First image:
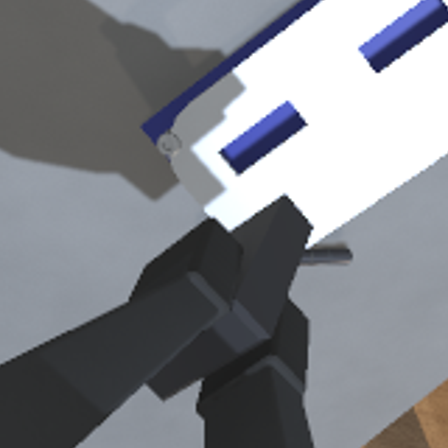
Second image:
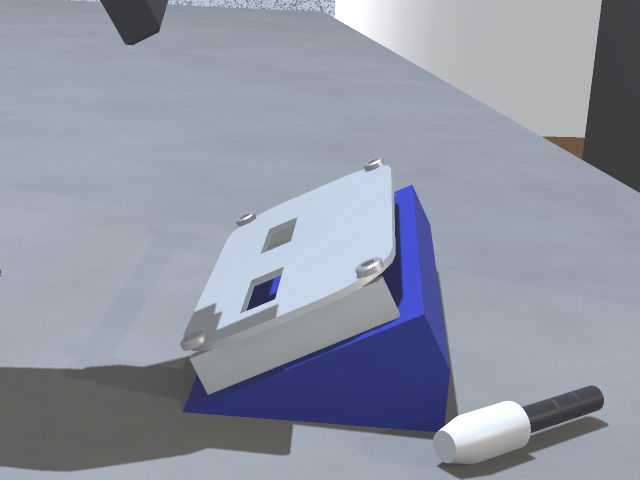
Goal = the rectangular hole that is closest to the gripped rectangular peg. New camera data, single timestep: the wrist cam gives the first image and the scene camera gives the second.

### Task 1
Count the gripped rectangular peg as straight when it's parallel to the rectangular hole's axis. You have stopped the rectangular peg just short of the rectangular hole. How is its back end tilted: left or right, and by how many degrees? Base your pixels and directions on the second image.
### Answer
Left, 4°

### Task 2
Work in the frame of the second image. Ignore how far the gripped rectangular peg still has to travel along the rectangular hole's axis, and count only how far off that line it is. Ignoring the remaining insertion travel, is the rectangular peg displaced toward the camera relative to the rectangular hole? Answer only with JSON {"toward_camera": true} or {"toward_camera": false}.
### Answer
{"toward_camera": false}

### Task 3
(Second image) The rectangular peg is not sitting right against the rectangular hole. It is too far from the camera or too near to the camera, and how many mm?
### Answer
Too far from the camera, by 2 mm.

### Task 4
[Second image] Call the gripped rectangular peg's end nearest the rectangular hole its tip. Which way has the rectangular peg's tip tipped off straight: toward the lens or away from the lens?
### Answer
Away from the lens, by 9°.

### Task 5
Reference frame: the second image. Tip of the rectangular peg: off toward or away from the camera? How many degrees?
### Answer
Away, 9°

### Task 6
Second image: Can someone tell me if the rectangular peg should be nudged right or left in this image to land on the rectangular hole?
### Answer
It should be nudged left.
